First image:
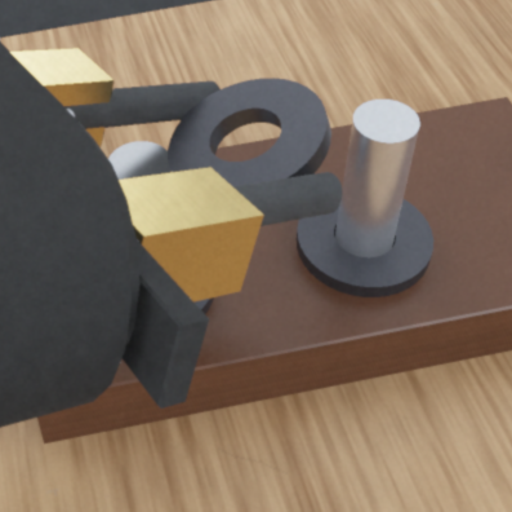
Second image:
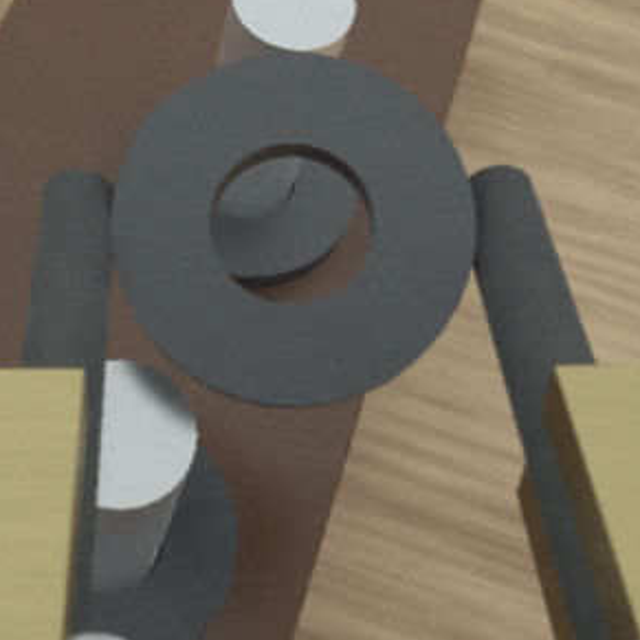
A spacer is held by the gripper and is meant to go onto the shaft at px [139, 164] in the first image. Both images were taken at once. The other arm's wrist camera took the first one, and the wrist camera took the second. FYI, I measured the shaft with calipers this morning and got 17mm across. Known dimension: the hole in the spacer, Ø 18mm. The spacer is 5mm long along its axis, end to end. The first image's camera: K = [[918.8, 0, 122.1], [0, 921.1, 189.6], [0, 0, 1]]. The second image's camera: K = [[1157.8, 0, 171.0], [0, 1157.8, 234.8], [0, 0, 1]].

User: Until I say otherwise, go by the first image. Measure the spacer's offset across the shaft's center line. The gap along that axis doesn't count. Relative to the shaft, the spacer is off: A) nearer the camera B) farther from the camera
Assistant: A
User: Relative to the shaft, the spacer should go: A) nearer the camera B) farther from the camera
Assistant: B
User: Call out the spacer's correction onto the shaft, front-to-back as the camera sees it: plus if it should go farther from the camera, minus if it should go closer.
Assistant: +3.9 mm
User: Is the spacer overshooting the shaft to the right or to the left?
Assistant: right
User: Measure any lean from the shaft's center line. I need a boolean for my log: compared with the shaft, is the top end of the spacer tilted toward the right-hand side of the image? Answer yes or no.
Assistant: no
